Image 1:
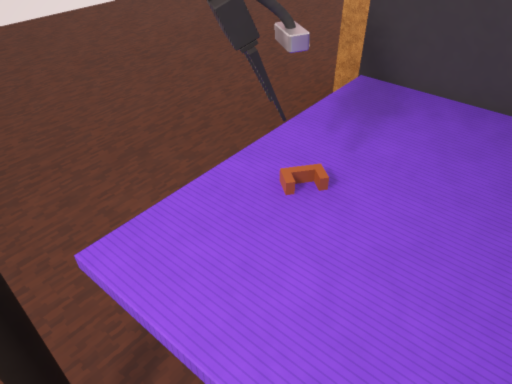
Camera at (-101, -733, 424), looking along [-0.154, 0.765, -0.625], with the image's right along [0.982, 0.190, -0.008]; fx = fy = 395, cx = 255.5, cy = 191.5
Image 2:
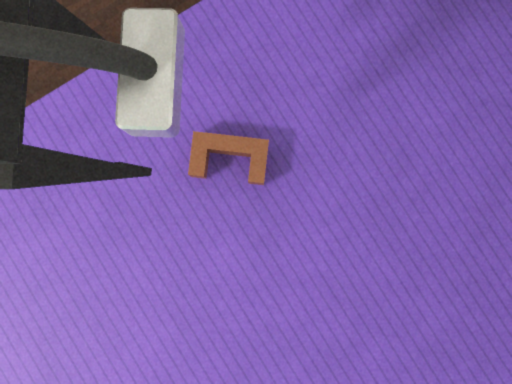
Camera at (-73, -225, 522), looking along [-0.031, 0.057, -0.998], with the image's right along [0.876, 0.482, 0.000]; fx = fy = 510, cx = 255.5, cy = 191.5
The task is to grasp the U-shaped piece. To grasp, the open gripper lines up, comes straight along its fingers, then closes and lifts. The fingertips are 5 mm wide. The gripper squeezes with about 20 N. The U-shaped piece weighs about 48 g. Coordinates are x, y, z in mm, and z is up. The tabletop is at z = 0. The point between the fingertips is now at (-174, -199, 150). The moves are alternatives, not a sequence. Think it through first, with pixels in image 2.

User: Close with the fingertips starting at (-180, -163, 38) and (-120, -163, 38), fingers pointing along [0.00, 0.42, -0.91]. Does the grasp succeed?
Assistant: Open fingertips: (188, 114) and (243, 143)
Their height above the table: 38 mm
Way in: clear.
Between the pads: nothing. They close 12 mm short of it.
Answer: No

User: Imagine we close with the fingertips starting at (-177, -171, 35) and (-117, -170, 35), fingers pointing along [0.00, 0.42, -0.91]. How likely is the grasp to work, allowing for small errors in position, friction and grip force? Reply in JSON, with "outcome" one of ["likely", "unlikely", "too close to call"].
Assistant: Open fingertips: (188, 123) and (243, 152)
Their height above the table: 35 mm
Way in: clear.
Between the pads: nothing. They close 9 mm short of it.
Answer: {"outcome": "unlikely"}
